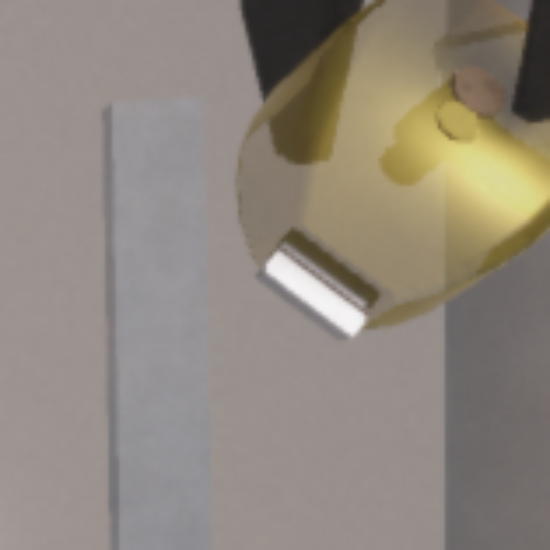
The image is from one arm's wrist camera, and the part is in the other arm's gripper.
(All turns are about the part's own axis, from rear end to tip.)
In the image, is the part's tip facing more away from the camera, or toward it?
toward
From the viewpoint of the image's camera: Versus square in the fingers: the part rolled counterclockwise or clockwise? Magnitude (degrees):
29° counterclockwise
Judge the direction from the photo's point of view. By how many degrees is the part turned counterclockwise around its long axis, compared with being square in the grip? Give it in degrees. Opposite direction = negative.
29
